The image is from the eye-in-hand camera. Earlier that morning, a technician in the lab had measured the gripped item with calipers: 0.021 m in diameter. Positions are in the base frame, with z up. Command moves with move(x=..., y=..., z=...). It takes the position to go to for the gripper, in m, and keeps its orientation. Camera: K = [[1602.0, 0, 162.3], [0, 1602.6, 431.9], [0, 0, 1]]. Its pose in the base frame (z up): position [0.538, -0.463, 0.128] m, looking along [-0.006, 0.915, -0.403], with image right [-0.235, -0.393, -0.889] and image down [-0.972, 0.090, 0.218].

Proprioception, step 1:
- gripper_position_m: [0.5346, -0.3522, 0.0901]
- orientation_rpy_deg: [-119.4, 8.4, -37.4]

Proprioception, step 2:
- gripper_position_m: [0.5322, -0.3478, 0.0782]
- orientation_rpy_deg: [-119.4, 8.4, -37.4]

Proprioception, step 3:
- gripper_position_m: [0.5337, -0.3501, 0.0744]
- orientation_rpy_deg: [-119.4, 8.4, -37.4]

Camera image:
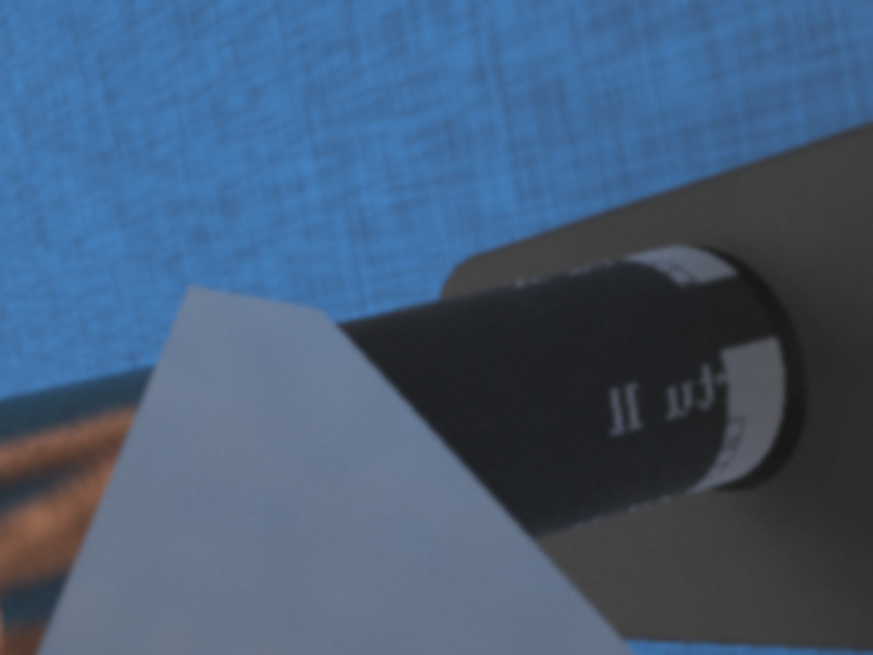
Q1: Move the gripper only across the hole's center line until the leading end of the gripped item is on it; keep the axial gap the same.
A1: move(x=0.5329, y=-0.3495, z=0.0744)

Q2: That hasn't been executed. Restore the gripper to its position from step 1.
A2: move(x=0.5346, y=-0.3522, z=0.0901)

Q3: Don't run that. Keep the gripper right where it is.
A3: move(x=0.5337, y=-0.3501, z=0.0744)
